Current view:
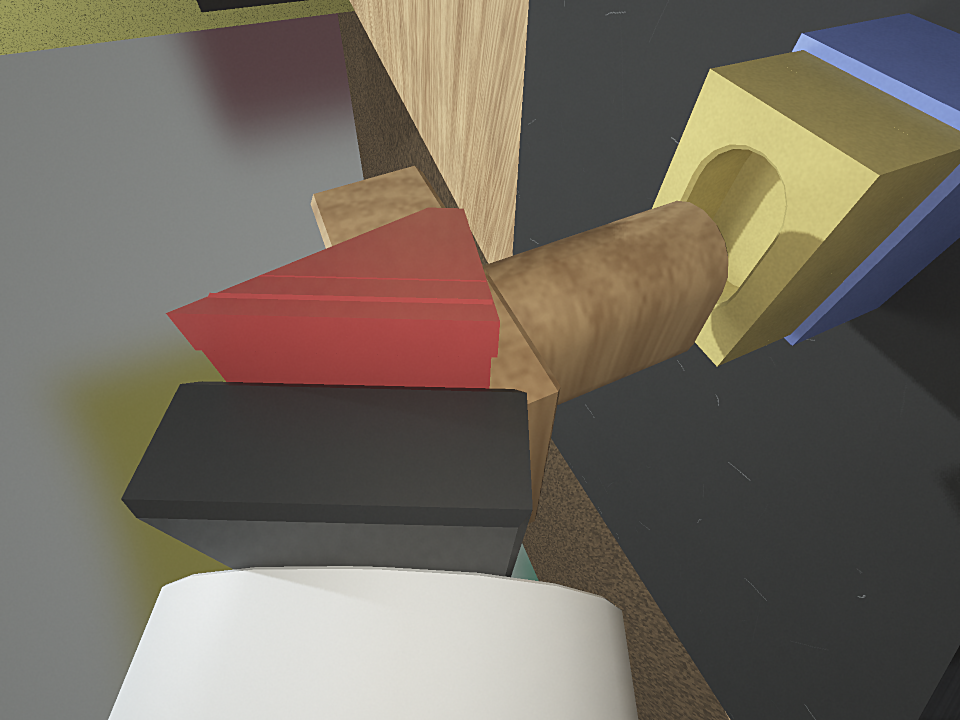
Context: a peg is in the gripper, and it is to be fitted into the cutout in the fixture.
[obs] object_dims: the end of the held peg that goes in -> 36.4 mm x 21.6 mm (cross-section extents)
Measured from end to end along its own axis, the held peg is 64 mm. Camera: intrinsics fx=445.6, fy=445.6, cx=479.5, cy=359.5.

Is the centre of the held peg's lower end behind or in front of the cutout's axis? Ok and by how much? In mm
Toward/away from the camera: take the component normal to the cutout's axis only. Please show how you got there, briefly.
Leading end at (677, 282), cutout at (713, 235)
Gap along the axis ≈ 16.6 mm
Pushed straight in, it lands at (736, 261)
Its miss has a component of 14.5 px toward the viewer
Scale that way ≈ 3.78 px/mm
Offset = 14.5 / 3.78 = 3.8 mm
Answer: In front, 3.8 mm
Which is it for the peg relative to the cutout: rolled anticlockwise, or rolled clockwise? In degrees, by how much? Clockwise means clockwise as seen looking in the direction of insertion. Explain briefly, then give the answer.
Across its leading end, its midline runs from (649, 254) to (708, 313)
Matched to the cutout, that would run from (649, 253) to (707, 315)
So it's rolled about 3° anticlockwise
Answer: Anticlockwise, 3°
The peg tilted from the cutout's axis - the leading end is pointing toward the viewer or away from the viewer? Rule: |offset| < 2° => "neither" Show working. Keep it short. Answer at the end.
Leading end at (677, 282)
30 mm back along its center line: (550, 330)
If it were straight, that would be at (553, 326)
The difference has a component of 4.6 px away from the viewer
At about 2.23 px/mm, that's 4.6 / 2.23 = 2.1 mm
Its tail end leans asin(2.1 / 30) = 4° that way, so its leading end points toward the viewer
Answer: Toward
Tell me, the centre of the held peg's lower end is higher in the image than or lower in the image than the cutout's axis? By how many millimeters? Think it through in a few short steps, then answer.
Leading end at (677, 282), cutout at (713, 235)
Gap along the axis ≈ 16.6 mm
Pushed straight in, it lands at (736, 261)
Its miss has a component of 31.6 px toward the bottom of the picture
Scale that way ≈ 4.49 px/mm
Offset = 31.6 / 4.49 = 7.0 mm
Answer: Lower, 7.0 mm
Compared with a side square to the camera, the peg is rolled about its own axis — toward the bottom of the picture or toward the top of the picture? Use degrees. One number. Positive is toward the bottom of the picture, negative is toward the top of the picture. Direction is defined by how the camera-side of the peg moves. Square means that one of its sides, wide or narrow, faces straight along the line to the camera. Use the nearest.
-34
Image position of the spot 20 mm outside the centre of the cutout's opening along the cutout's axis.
(642, 259)
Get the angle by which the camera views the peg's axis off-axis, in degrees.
53°
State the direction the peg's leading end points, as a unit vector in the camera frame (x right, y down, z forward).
[0.92, -0.35, 0.19]
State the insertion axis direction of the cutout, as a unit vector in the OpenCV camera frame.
[0.91, -0.33, 0.26]
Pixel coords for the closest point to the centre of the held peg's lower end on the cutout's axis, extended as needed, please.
(655, 255)
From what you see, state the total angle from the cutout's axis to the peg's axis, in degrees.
4°
